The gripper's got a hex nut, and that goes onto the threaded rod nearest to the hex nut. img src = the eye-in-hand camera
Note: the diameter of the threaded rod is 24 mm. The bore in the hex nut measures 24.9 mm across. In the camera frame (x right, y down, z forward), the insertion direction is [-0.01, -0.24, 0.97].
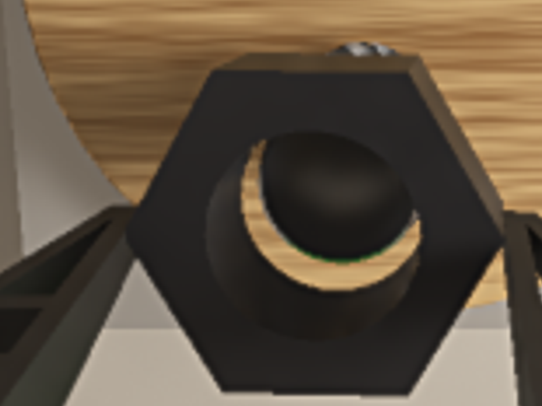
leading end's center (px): (335, 198)
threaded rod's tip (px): (340, 185)
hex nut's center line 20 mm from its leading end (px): (313, 237)
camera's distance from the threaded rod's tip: 16.1 cm
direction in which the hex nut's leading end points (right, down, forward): [0.04, -0.20, 0.98]
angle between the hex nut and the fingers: 10 degrees
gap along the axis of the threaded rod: 7 mm
